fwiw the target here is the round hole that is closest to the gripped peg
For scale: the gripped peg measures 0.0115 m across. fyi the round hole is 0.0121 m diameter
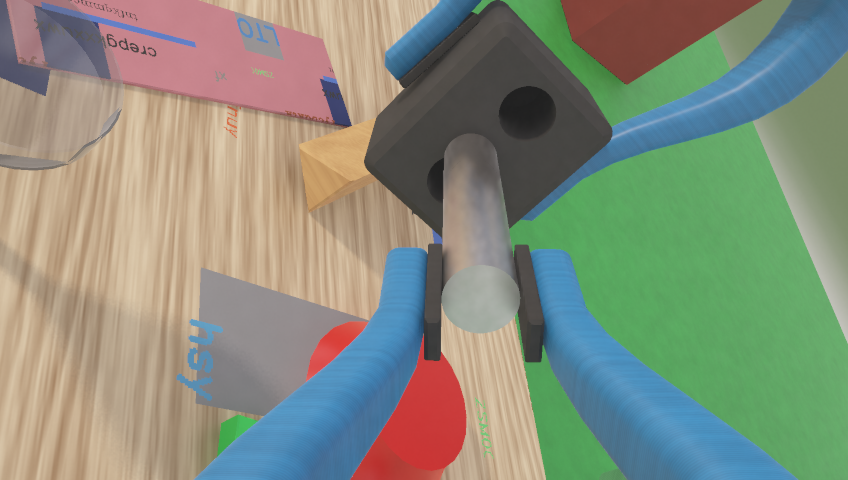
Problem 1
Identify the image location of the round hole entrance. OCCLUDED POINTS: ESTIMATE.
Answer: (454, 181)

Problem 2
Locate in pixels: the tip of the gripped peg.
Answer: (470, 158)

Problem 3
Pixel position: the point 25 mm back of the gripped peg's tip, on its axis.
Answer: (473, 204)

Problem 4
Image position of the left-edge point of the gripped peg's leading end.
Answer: (443, 160)

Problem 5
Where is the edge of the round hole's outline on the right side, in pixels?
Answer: (481, 180)

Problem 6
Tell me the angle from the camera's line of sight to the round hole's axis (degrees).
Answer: 21.4

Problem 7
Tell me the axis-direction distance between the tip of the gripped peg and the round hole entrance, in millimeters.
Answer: 0.8

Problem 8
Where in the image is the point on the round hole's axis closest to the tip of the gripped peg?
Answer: (454, 183)

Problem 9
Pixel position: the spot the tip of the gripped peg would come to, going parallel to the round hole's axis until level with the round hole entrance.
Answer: (470, 157)

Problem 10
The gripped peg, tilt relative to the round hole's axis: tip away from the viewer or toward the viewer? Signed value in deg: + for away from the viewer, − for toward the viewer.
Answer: 0.0

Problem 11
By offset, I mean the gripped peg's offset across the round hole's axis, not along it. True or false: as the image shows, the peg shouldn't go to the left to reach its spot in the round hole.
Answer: False

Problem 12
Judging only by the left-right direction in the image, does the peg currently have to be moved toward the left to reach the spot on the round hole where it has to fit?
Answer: Yes

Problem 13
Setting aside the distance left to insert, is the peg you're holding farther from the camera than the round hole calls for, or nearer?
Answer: Nearer

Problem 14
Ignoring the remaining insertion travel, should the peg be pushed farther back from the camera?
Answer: Yes.
